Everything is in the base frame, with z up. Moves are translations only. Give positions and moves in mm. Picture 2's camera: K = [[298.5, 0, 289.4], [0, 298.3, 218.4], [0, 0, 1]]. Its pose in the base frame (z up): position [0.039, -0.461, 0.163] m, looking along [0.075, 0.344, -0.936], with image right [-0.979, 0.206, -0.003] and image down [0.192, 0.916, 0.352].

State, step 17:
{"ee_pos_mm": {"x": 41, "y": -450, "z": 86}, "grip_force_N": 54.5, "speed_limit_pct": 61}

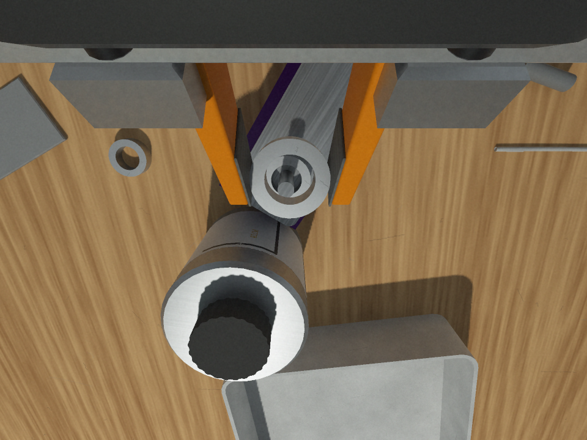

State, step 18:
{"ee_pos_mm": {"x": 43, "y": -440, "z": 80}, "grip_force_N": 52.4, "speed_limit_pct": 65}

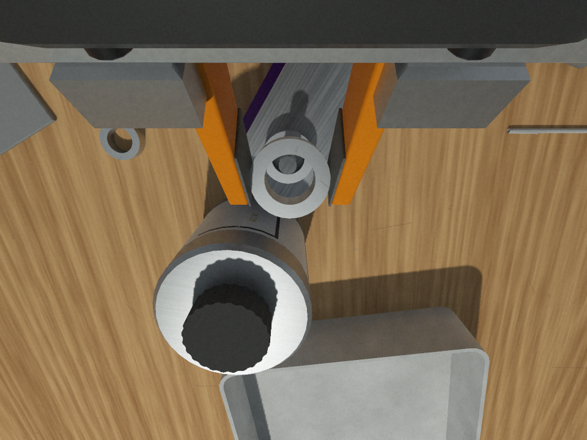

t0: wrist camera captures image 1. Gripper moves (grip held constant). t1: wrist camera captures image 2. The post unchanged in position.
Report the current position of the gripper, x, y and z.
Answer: {"x": 43, "y": -440, "z": 80}
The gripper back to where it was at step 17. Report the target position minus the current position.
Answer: {"x": -2, "y": -10, "z": 6}
